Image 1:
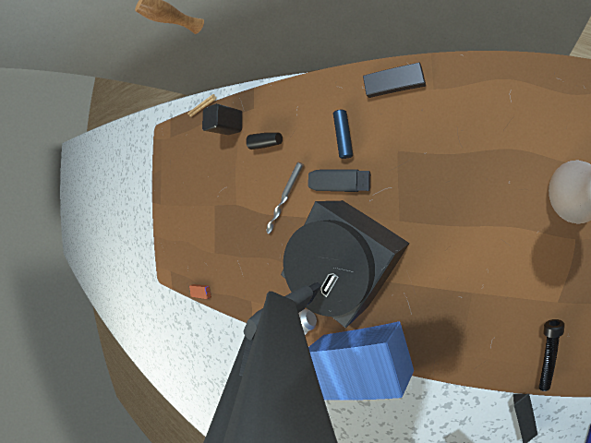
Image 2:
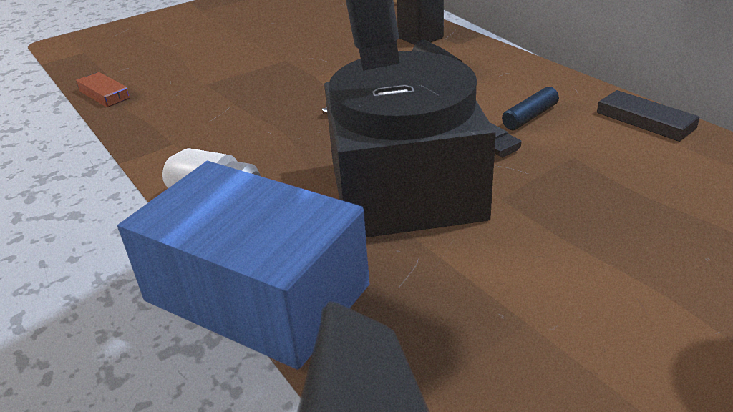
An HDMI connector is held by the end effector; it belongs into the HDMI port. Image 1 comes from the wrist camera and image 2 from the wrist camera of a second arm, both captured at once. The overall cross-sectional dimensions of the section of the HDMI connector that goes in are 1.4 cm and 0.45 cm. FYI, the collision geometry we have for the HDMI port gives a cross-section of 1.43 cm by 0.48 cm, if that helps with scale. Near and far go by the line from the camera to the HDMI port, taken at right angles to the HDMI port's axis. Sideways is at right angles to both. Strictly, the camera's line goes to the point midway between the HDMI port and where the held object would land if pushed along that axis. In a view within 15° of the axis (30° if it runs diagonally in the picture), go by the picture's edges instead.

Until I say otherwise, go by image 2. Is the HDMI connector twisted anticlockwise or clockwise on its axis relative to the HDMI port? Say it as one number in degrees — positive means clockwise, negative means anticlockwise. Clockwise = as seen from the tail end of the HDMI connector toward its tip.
3
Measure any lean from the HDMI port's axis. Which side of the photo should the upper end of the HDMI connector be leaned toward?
The right.
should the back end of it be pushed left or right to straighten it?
right
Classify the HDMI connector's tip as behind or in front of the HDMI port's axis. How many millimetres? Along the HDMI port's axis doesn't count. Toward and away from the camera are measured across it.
1.9 mm behind
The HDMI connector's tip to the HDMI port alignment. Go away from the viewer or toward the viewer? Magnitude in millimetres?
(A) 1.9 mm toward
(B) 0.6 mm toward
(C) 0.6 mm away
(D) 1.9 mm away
A
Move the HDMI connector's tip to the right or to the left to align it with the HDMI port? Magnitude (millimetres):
4.1 mm right
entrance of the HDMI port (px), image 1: x=328, y=284
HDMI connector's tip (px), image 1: x=314, y=291
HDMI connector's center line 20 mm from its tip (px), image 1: x=291, y=305
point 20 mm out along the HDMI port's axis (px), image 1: x=310, y=294
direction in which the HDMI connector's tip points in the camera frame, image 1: [0.61, -0.18, 0.77]
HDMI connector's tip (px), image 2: x=380, y=64
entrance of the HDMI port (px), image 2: x=392, y=90
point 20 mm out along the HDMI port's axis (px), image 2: x=390, y=40
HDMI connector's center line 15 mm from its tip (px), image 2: x=374, y=26
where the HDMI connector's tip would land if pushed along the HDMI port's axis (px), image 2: x=382, y=88
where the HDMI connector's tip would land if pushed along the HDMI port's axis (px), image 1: x=322, y=286
